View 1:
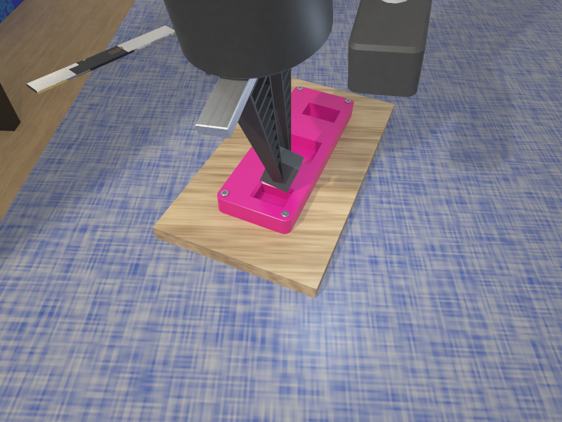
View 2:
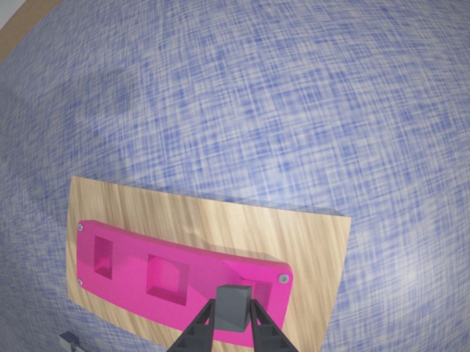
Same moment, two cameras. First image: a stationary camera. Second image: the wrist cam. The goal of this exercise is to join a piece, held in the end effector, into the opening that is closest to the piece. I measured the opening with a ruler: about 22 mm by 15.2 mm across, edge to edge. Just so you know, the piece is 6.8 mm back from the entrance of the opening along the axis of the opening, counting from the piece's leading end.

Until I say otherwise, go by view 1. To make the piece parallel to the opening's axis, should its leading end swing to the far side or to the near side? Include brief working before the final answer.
Leading end at (276, 180)
20 mm back along its center line: (285, 161)
If it were straight, that would be at (276, 158)
The difference has a component of 1.2 px to the near side
At about 1.0 px/mm, that's 1.2 / 1.0 = 1.2 mm
Its tail end leans asin(1.2 / 20) = 3° that way, so its leading end points to the far side
Final answer: near side
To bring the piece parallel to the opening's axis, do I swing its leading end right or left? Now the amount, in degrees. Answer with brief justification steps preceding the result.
Leading end at (276, 180)
20 mm back along its center line: (285, 161)
If it were straight, that would be at (276, 158)
The difference has a component of 8.6 px right
At about 1.5 px/mm, that's 8.6 / 1.5 = 5.7 mm
Its tail end leans asin(5.7 / 20) = 17° that way, so its leading end points left
Final answer: right, 17°
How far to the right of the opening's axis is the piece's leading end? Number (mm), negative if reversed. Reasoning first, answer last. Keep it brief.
Leading end at (276, 180), opening at (271, 192)
Gap along the axis ≈ 6.8 mm
Pushed straight in, it lands at (275, 186)
Its miss has a component of 3.6 px right
Scale that way ≈ 1.4 px/mm
Offset = 3.6 / 1.4 = 2.6 mm
Final answer: 2.6
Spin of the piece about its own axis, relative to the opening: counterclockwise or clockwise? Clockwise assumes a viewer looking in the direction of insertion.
counterclockwise
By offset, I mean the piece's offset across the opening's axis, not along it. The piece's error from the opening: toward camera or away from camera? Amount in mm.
Away from camera, 6.0 mm.
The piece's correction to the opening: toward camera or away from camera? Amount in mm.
Toward camera, 6.0 mm.
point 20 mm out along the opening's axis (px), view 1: (272, 172)
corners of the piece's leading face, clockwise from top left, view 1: (265, 167), (291, 179), (286, 192), (259, 180)
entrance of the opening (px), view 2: (252, 300)
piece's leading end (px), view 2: (238, 303)
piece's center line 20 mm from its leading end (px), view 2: (231, 308)
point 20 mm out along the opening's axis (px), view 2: (247, 316)
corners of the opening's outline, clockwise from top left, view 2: (241, 281), (268, 285), (262, 318), (236, 313)
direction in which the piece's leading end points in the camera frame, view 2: [0.18, 0.40, 0.90]
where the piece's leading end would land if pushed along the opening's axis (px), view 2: (240, 298)
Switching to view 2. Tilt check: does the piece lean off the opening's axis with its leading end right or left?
right
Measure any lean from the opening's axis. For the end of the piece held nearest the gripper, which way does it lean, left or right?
left
